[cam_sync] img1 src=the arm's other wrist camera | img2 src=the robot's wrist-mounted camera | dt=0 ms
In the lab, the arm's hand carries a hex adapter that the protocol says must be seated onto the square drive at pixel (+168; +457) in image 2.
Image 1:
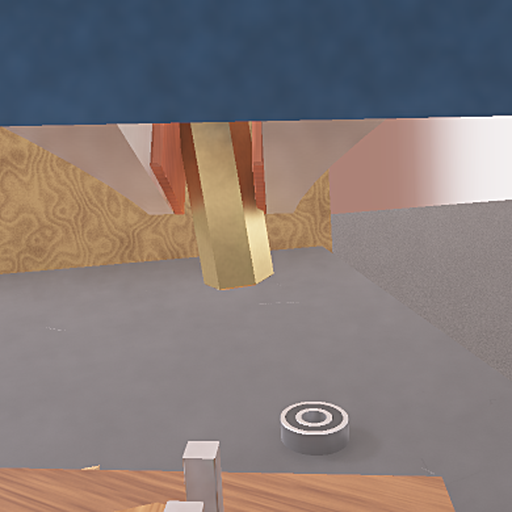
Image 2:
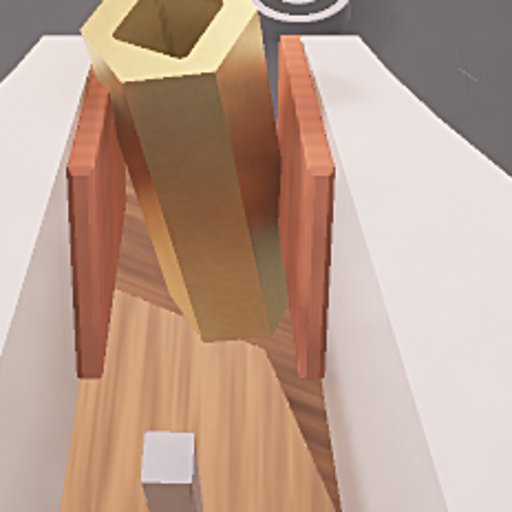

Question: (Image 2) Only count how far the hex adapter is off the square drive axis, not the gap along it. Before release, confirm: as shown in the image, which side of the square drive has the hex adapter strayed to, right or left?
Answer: Right
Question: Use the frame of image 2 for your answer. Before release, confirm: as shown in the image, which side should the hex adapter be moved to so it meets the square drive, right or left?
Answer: Left
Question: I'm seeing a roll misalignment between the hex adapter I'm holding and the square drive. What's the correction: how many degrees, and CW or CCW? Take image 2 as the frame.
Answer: 26° CCW
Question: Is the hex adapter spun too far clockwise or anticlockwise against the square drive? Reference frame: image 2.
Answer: clockwise
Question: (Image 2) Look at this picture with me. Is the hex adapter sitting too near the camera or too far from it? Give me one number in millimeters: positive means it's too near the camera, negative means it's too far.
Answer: -4.0 mm
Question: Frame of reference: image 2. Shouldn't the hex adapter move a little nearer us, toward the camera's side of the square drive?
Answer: Yes
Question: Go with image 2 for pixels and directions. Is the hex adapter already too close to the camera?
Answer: No
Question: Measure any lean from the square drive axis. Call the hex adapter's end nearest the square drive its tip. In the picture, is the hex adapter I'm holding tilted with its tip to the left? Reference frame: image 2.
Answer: No
